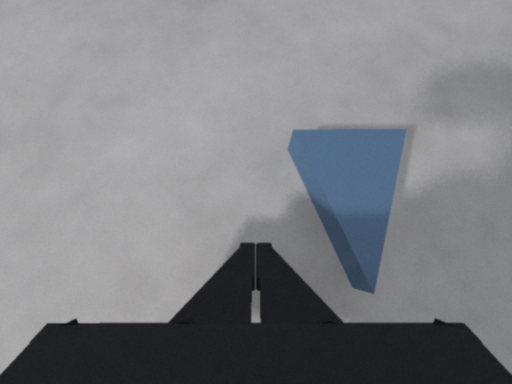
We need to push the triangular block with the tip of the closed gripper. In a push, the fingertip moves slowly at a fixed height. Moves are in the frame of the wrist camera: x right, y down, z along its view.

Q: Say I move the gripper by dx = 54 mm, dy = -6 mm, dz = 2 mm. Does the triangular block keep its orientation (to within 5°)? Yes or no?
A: No

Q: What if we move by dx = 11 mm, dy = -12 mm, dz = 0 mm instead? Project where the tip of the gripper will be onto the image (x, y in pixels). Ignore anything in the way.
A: (277, 223)

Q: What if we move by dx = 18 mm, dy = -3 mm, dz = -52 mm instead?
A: (328, 289)
